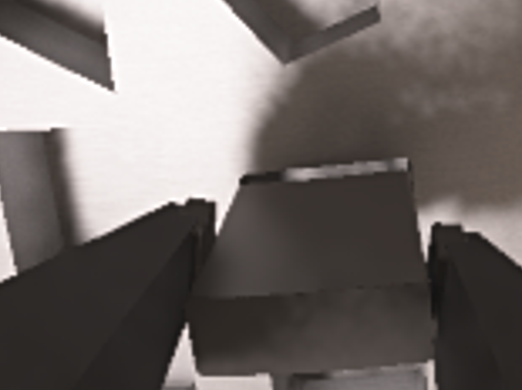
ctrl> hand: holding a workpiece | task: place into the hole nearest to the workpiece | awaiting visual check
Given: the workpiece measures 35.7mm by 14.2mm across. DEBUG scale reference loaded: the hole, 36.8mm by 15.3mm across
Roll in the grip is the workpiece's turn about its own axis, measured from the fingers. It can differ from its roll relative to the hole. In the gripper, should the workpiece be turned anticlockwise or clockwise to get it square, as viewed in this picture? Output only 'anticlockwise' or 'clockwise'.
clockwise

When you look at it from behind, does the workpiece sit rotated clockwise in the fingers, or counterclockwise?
counterclockwise
